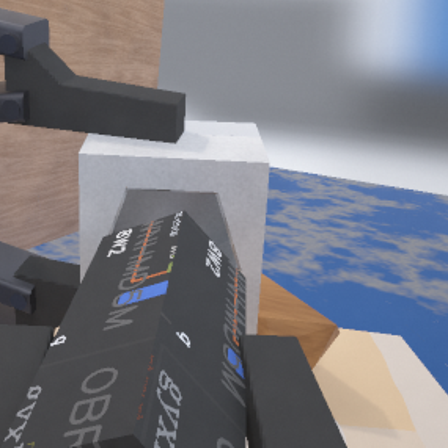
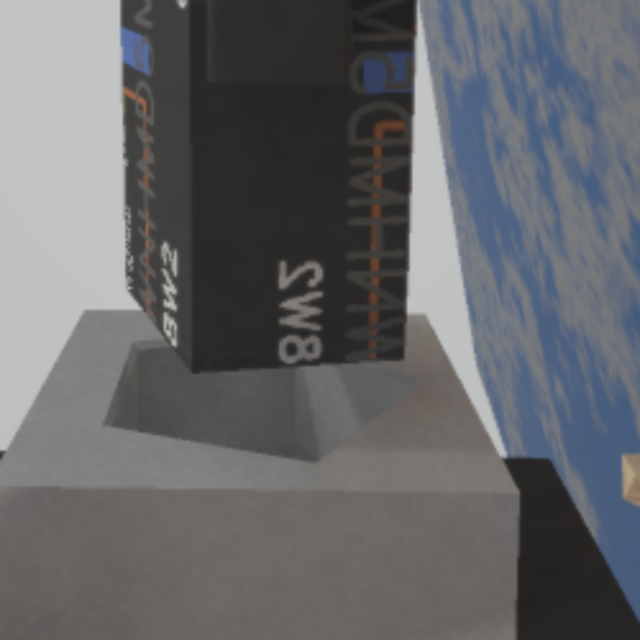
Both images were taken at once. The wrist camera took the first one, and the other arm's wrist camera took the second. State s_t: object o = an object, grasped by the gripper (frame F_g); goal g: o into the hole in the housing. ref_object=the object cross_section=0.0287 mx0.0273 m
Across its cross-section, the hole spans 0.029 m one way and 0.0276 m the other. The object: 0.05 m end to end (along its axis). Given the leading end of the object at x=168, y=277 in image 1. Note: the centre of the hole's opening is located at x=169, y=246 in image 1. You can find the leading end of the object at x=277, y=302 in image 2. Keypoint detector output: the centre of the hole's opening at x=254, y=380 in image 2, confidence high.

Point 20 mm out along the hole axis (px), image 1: x=166, y=308
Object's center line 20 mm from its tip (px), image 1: x=151, y=348
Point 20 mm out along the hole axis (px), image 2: x=256, y=175
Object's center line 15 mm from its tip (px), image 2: x=278, y=150
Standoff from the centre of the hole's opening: 7.8 mm
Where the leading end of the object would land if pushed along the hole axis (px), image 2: x=276, y=381
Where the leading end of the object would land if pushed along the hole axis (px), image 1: x=169, y=255
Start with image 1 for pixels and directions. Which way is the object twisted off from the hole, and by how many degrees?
Counterclockwise, 26°
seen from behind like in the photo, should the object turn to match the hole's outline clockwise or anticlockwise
clockwise
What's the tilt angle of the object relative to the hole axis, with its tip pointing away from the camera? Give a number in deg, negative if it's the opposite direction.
0
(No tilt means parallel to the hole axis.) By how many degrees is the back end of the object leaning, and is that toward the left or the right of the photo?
6°, toward the left.
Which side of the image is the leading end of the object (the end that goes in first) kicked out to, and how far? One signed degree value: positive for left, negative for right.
-6°
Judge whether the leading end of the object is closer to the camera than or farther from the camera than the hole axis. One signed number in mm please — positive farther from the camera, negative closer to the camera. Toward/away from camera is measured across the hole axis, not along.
+2.1
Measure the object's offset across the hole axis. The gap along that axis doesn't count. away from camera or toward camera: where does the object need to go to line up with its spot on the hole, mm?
toward camera, 2.1 mm
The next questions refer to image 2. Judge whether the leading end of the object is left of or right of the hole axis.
Right
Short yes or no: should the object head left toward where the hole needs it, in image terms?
Yes
